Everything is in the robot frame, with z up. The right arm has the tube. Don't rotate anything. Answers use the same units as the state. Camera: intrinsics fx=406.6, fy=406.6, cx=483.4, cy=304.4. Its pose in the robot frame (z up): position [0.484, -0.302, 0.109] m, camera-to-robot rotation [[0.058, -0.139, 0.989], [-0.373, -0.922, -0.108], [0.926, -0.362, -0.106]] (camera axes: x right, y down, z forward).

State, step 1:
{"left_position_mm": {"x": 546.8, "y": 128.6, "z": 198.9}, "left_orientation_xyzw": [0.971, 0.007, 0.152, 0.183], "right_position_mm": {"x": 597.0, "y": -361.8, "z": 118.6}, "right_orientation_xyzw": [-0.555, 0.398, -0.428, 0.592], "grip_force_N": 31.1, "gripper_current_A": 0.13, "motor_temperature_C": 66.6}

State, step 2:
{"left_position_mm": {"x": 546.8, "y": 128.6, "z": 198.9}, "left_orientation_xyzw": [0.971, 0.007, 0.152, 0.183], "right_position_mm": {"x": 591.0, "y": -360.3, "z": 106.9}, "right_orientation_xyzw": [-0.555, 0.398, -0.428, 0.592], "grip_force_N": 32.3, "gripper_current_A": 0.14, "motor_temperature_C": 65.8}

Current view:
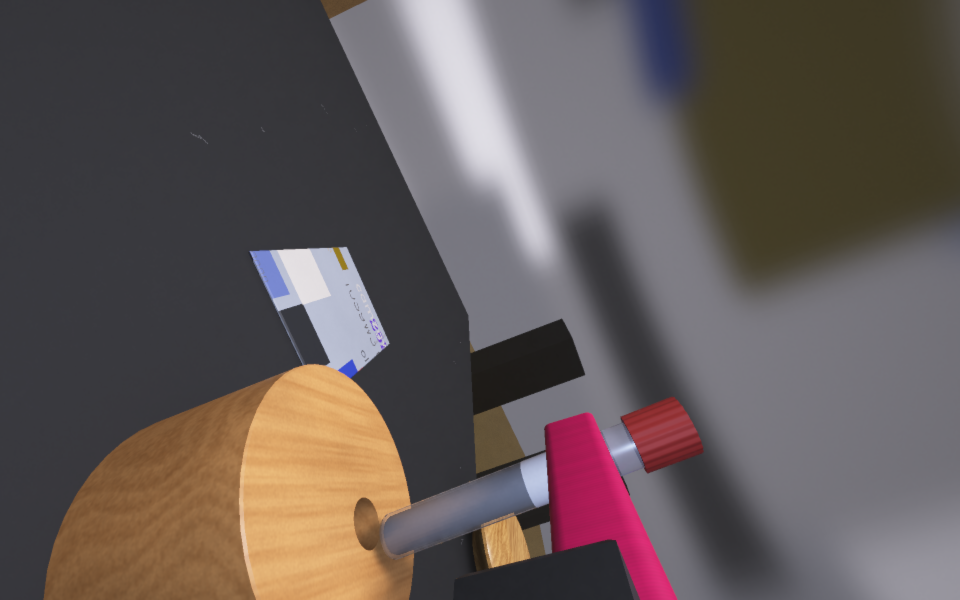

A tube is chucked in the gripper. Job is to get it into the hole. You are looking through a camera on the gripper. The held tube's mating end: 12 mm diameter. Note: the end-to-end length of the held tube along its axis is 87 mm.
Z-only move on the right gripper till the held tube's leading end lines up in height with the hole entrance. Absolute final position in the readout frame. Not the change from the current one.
{"x": 591.0, "y": -360.3, "z": 103.8}
